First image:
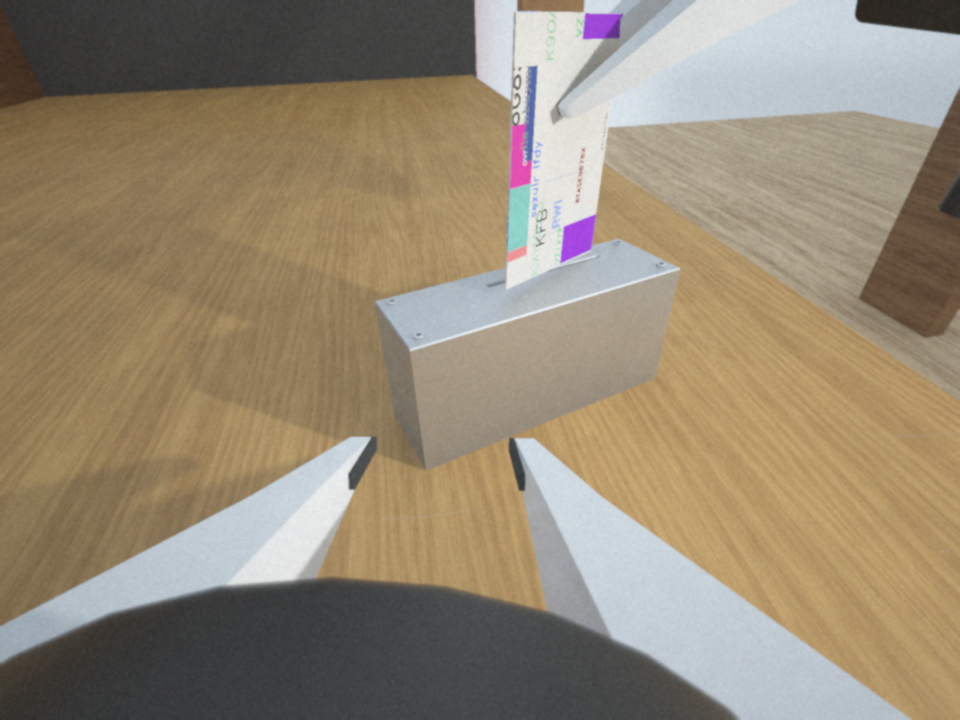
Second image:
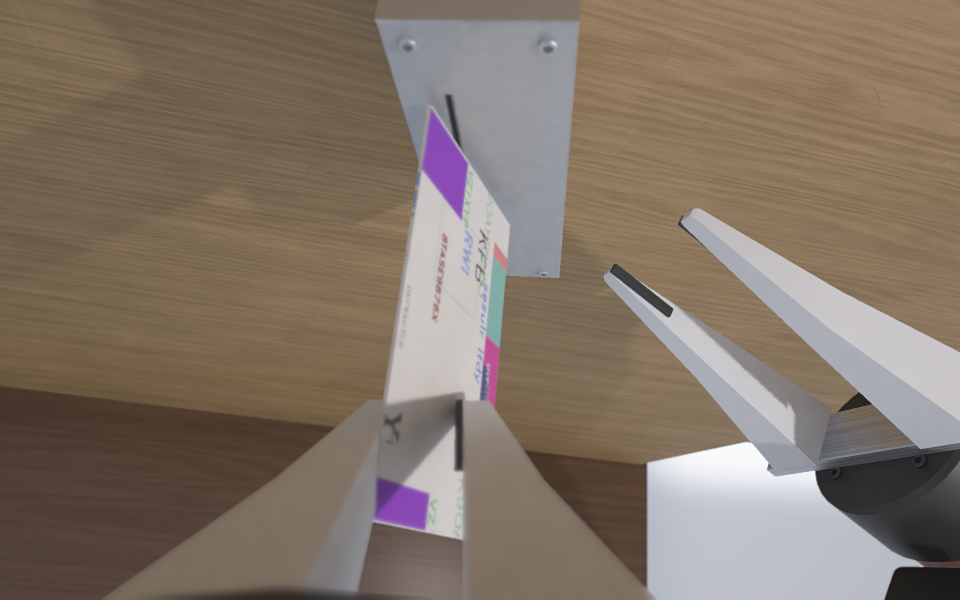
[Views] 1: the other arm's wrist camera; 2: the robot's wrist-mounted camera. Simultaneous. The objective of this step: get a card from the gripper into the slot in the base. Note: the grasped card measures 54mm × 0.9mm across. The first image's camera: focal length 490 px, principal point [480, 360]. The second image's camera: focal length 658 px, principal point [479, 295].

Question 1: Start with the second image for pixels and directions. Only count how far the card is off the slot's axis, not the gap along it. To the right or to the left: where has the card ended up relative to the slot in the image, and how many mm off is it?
To the right, 4 mm

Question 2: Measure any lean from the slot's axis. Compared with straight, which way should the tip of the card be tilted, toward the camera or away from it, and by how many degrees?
Toward the camera, 2°

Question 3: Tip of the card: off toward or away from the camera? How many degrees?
Away, 2°

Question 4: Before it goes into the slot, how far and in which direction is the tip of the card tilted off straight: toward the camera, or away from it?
2° away from the camera

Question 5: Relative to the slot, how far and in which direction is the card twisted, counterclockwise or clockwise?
It's twisted 16° counterclockwise.

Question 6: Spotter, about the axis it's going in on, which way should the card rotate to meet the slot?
Clockwise

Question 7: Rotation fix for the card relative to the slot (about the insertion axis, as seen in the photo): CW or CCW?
CW

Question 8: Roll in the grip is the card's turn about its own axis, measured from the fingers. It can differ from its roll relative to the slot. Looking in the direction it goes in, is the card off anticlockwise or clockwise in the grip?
anticlockwise

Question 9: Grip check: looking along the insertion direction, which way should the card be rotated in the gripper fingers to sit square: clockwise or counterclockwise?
Clockwise
